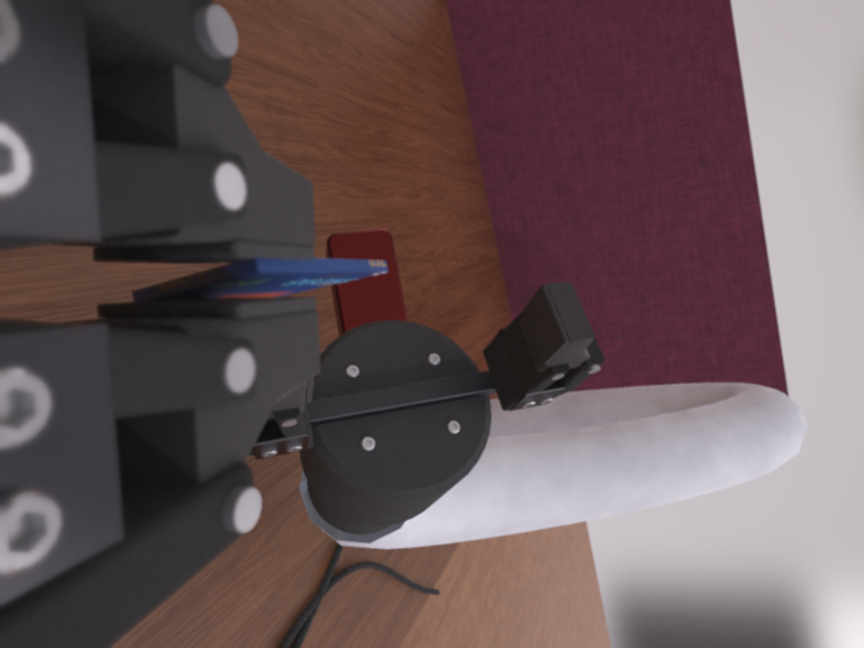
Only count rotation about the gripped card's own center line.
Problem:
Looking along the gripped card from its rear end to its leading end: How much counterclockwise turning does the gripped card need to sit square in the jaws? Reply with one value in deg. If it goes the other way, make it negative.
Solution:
-10
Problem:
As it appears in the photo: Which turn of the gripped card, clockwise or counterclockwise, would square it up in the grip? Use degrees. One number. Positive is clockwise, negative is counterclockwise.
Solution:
10
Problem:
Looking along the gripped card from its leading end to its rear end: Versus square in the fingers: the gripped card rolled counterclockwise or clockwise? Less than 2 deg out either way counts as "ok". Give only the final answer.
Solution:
clockwise
